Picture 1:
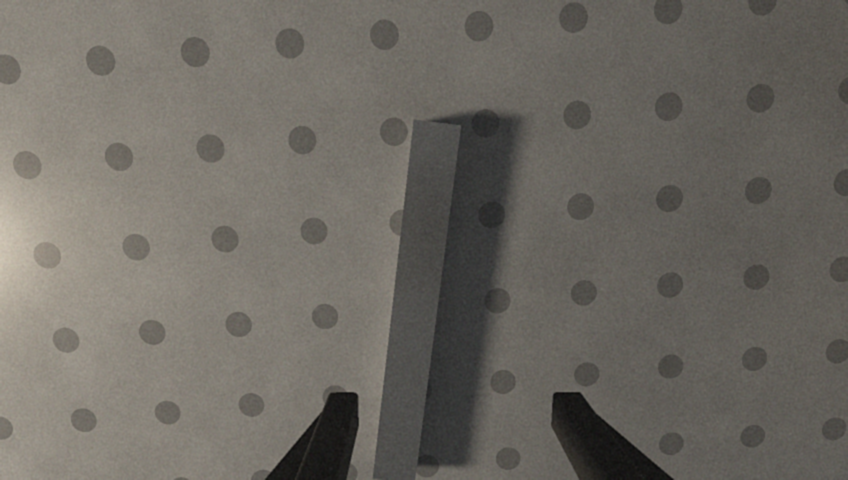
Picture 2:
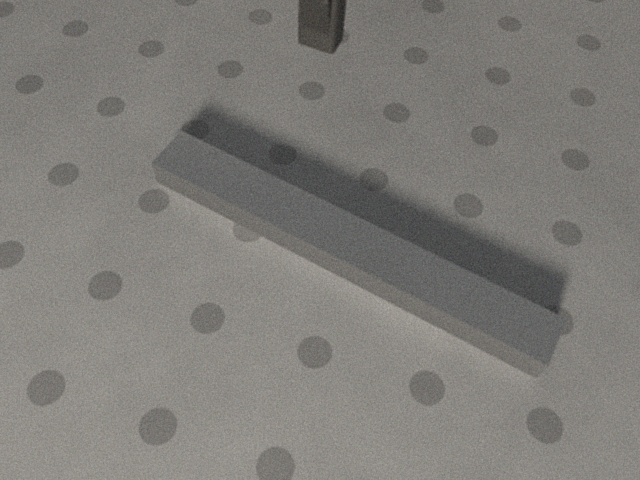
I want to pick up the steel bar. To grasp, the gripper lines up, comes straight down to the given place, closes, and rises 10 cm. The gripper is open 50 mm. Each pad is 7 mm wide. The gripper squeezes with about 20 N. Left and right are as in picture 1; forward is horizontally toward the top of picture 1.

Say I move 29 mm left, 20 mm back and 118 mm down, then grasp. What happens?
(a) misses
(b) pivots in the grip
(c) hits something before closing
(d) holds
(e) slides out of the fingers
c

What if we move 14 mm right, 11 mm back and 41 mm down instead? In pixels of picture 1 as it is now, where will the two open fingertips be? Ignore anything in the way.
(414, 378) and (554, 378)

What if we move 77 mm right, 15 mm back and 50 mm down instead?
(582, 376) and (714, 376)

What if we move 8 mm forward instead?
(356, 382) and (550, 382)

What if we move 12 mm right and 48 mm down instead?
(407, 340) and (544, 340)

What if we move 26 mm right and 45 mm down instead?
(446, 342) and (585, 342)

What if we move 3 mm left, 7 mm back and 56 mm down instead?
(368, 351) and (499, 351)

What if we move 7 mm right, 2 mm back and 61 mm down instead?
(397, 333) and (524, 333)
